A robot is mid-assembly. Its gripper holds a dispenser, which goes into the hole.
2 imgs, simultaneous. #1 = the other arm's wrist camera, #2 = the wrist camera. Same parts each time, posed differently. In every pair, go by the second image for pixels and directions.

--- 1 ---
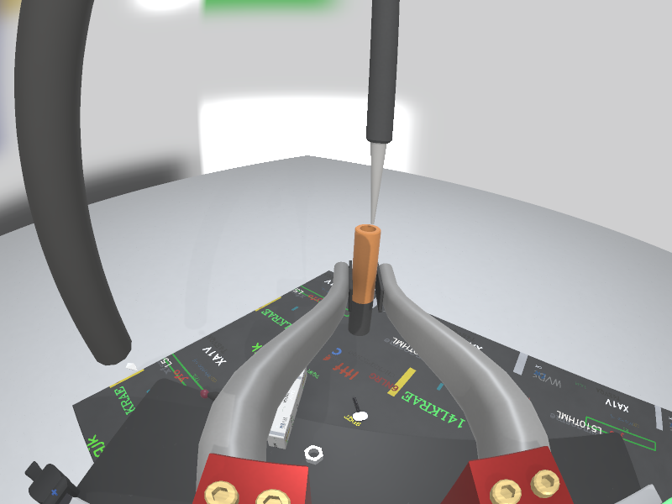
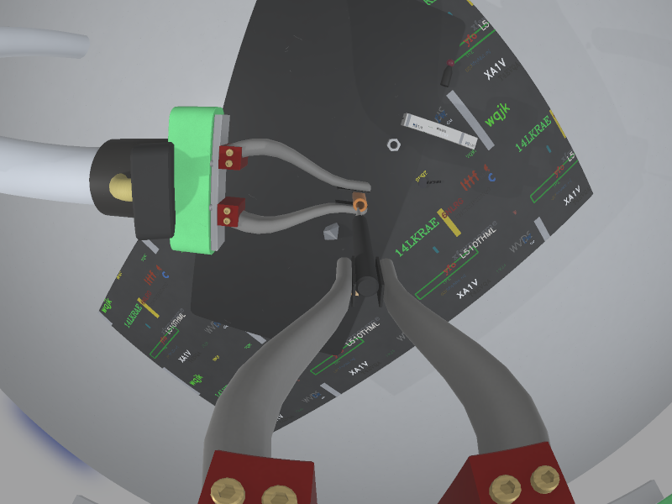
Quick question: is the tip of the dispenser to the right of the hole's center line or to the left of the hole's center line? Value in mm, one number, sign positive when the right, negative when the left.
-2
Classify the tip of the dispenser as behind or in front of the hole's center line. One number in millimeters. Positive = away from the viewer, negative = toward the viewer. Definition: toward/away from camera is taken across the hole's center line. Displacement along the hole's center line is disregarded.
1
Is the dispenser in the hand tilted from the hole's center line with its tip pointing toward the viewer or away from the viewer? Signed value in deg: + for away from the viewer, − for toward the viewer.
0.0
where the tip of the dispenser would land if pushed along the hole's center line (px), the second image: (357, 206)

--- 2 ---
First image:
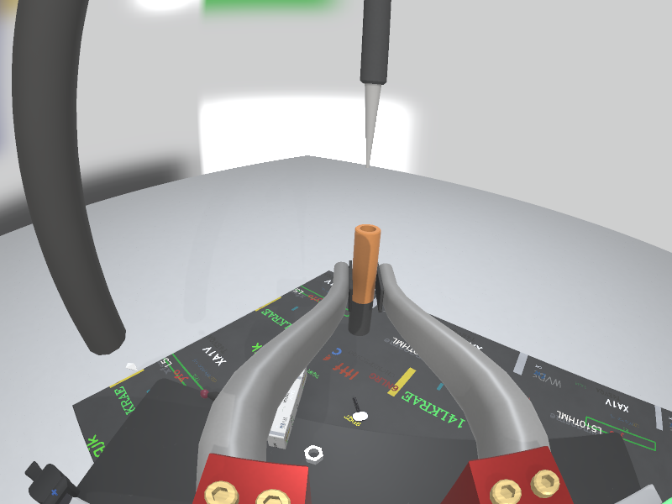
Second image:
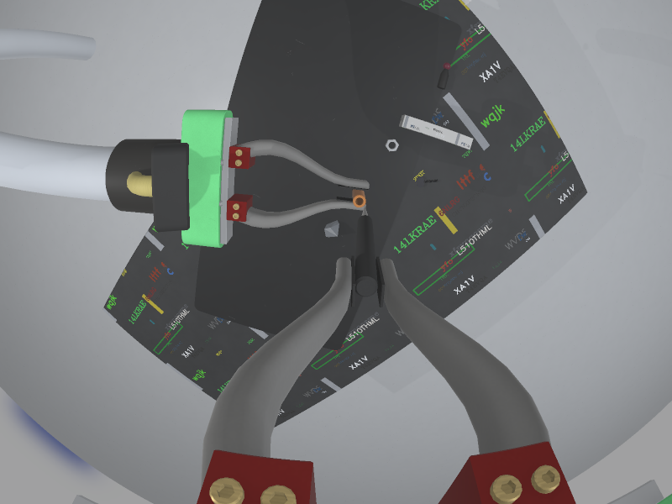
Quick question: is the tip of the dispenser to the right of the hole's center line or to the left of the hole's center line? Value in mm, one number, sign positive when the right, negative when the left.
3
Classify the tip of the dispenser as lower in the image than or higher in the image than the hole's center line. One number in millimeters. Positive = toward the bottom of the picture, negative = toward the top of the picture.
-1
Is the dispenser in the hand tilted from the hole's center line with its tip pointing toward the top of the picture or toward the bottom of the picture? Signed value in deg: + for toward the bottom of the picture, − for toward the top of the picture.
0.0
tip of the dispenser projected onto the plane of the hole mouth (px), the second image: (363, 199)

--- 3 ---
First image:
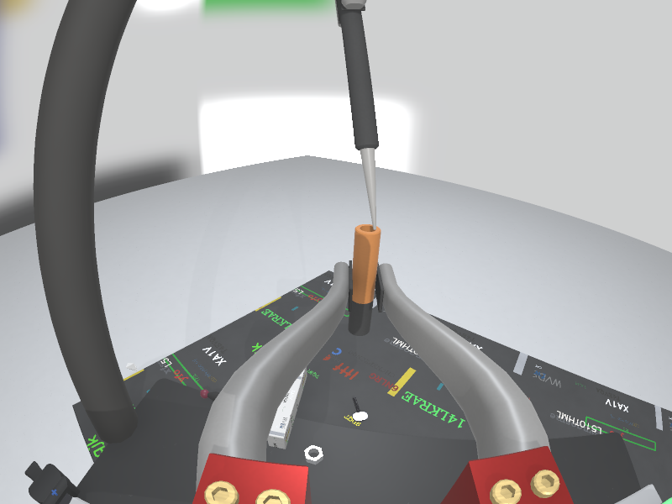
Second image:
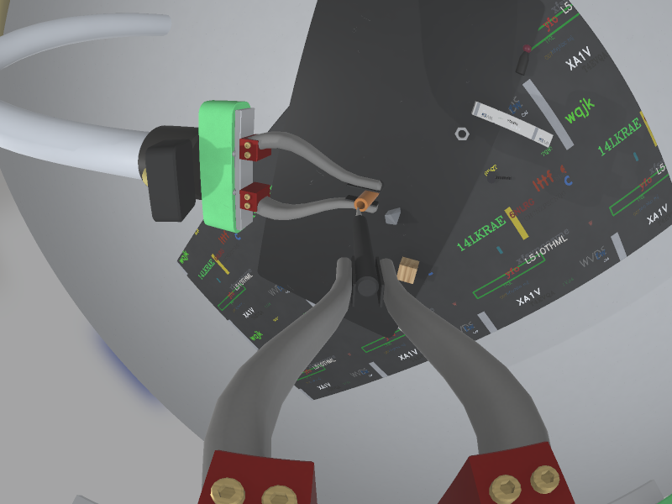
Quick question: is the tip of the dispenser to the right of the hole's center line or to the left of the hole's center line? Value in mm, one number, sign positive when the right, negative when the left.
-2
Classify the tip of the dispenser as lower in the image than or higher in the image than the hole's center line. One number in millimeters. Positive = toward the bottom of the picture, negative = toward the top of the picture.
2
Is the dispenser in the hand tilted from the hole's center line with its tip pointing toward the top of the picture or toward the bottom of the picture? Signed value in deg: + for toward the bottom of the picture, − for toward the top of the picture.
5.6
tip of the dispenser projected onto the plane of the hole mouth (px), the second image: (358, 207)
